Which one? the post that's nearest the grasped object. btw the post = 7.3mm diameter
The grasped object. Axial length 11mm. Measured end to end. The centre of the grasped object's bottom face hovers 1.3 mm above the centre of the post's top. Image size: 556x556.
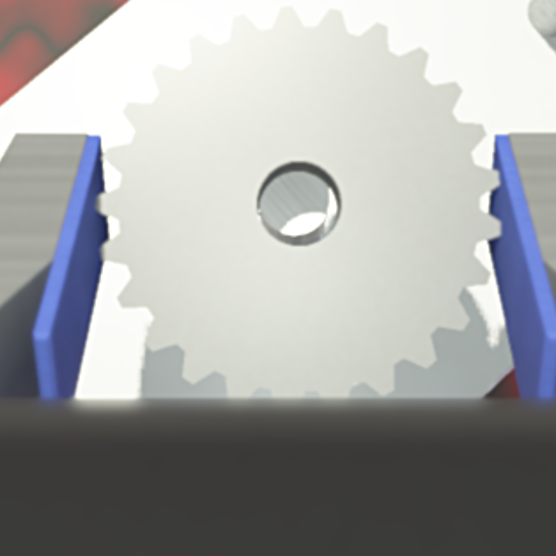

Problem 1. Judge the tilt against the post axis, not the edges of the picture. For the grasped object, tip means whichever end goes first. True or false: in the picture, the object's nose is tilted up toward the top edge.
True

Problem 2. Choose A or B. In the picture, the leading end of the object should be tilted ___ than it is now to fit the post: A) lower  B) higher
A

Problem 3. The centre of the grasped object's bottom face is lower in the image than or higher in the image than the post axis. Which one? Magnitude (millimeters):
1.4 mm lower

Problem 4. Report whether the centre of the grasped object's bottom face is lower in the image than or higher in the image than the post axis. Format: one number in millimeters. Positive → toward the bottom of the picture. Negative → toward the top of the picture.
+1.4

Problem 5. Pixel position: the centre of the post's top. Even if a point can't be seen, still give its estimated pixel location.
[293, 197]

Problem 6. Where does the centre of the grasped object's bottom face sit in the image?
[297, 210]

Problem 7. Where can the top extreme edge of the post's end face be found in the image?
[293, 161]

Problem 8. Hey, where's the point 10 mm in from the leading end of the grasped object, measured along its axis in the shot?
[299, 204]

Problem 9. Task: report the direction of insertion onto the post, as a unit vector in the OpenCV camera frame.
[-0.01, 0.26, 0.97]

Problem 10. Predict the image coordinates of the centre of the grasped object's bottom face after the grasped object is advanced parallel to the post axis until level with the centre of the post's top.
[297, 212]
